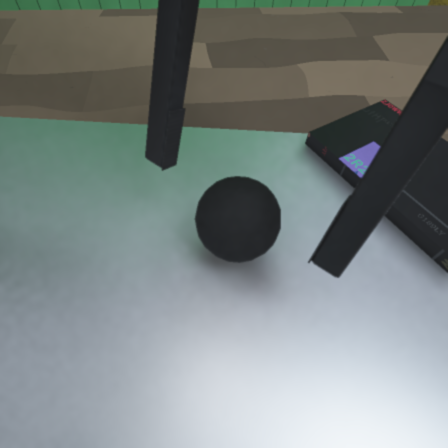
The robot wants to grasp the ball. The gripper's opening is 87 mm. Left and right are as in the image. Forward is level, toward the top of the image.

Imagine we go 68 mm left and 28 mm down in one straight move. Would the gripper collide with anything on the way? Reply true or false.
false
